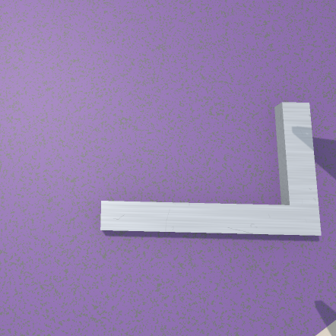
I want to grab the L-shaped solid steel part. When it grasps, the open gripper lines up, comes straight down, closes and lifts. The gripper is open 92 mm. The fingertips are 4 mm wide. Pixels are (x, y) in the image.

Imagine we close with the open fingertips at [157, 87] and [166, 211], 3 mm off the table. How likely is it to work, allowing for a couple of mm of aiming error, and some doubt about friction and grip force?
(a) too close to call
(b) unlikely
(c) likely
b
